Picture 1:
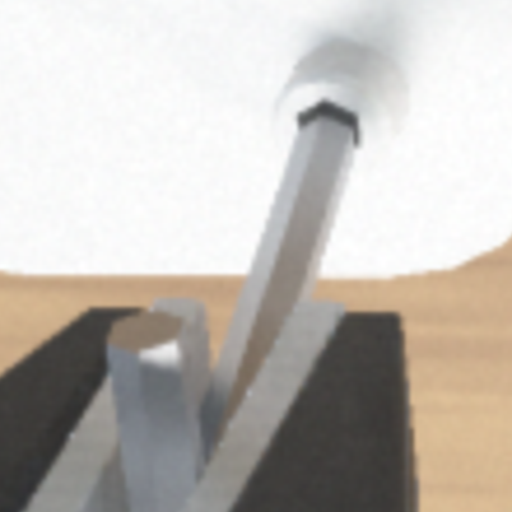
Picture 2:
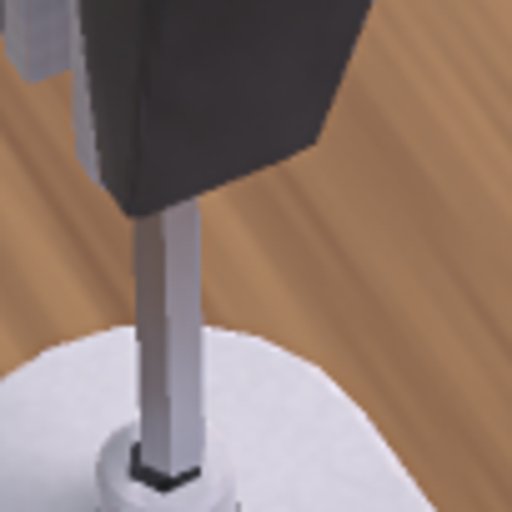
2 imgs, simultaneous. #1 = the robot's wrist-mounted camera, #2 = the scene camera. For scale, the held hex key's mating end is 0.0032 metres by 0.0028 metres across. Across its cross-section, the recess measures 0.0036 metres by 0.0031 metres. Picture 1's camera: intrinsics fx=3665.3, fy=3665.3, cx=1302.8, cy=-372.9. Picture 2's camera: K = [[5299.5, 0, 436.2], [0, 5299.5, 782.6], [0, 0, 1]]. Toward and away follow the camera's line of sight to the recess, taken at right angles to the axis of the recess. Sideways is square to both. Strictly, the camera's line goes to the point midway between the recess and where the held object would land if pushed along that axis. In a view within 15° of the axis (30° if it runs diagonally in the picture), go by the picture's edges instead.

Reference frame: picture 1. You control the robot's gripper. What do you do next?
Tilt the held hex key's back end 7° left, pivoting on its leading end. Then slide it straight in.
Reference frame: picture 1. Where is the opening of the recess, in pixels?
x=328, y=131
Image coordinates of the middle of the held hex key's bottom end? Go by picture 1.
x=327, y=141
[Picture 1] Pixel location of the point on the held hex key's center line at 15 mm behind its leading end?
x=271, y=309
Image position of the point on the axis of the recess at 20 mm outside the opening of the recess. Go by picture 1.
x=204, y=330
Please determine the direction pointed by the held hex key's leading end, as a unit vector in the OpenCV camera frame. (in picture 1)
[-0.07, -0.39, 0.92]
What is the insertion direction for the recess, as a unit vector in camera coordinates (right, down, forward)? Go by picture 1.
[0.03, -0.32, 0.95]
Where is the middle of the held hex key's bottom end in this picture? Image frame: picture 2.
x=173, y=453
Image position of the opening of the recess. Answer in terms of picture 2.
x=164, y=461
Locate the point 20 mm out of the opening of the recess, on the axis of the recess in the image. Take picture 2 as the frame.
x=144, y=172
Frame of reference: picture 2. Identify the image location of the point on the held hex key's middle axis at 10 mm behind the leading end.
x=168, y=292
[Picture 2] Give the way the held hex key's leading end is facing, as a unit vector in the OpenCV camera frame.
[-0.02, 0.64, 0.76]
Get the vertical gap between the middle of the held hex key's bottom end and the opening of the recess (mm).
0
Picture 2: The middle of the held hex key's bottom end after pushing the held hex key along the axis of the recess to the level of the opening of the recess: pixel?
x=173, y=457
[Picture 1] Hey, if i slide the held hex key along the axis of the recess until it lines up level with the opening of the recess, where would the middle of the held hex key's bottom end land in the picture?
x=329, y=138
